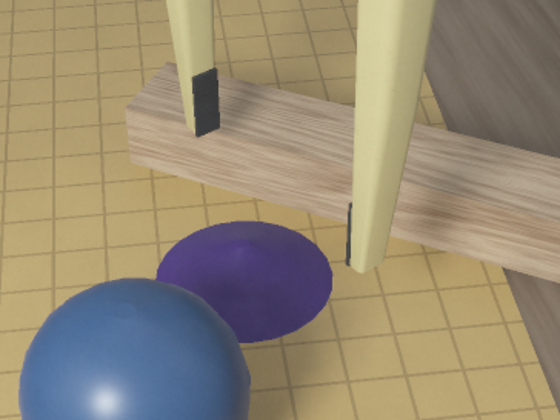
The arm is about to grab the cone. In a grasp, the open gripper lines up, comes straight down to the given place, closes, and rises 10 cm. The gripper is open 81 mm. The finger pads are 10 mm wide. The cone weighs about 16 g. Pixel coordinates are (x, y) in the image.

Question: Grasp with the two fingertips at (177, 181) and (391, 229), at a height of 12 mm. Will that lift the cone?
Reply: No.
